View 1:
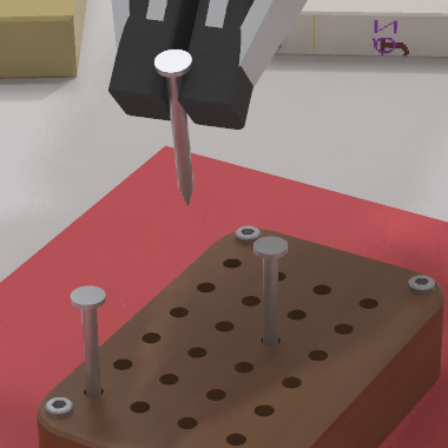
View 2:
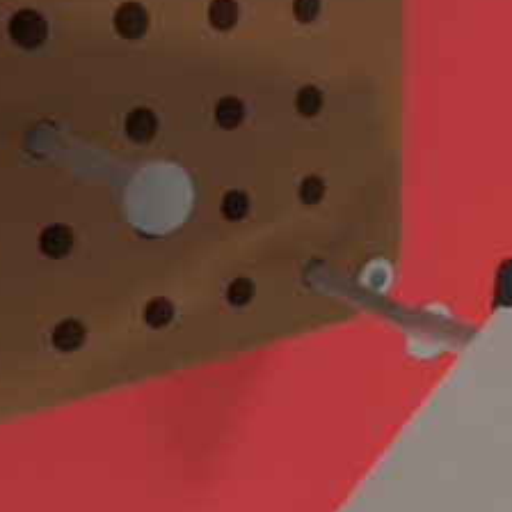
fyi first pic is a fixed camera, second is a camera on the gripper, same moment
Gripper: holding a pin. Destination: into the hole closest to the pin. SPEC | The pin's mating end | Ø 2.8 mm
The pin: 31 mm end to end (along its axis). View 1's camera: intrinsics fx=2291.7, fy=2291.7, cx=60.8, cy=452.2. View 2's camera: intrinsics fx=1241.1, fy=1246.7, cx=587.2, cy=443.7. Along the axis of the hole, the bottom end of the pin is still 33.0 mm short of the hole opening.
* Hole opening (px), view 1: [197, 352]
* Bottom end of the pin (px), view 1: [187, 205]
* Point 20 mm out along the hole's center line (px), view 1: [194, 259]
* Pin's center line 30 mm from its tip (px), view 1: [173, 65]
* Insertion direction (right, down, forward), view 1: [0.06, 0.80, 0.60]
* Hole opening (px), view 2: [150, 222]
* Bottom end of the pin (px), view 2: [378, 311]
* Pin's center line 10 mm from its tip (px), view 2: [468, 339]
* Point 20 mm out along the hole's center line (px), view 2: [263, 282]
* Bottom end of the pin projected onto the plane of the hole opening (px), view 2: [177, 209]
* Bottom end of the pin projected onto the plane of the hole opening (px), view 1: [192, 362]

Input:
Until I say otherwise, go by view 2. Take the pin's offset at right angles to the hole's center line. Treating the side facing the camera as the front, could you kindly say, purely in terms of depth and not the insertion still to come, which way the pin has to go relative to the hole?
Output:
Toward the front

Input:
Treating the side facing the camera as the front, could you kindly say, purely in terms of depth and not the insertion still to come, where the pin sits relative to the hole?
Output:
Behind it

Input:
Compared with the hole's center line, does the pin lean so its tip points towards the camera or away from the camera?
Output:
Towards

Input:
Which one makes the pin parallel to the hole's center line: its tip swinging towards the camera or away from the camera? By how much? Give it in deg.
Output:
Away, 7°

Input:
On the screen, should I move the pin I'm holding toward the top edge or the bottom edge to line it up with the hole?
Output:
bottom

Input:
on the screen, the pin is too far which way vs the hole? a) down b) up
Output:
b

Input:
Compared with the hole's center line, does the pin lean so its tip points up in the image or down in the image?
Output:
Down

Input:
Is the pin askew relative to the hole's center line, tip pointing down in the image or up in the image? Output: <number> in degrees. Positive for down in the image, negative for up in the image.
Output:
+8
